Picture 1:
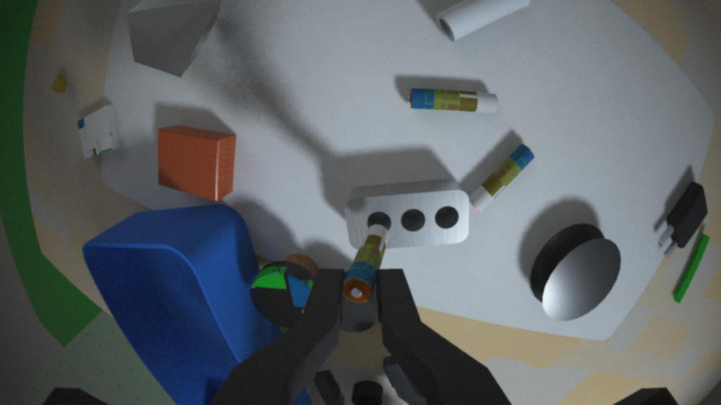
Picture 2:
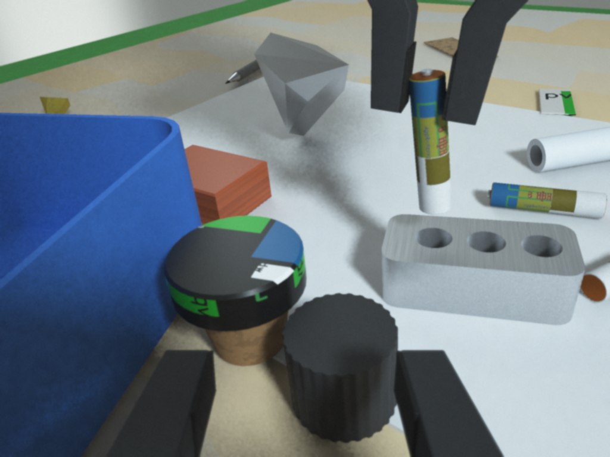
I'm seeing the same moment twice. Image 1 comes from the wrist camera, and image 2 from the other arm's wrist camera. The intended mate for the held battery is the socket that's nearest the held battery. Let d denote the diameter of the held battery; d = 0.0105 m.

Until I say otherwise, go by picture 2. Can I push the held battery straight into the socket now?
Not yet. Swing the held battery's rear end 6° to the right, pivoting on its tip. Then slide it straight in.
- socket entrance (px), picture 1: (379, 223)
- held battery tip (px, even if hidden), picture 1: (377, 234)
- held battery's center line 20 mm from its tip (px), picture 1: (369, 255)
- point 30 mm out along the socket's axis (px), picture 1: (375, 253)
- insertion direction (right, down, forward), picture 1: [0.10, -0.34, 0.93]
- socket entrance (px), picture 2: (433, 237)
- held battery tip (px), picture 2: (435, 207)
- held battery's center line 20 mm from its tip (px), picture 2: (431, 151)
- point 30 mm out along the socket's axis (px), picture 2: (438, 158)
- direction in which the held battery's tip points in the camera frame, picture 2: [0.18, 0.85, 0.50]
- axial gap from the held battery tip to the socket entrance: 12 mm
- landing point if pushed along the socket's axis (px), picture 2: (433, 238)
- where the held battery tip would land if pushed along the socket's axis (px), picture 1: (379, 223)
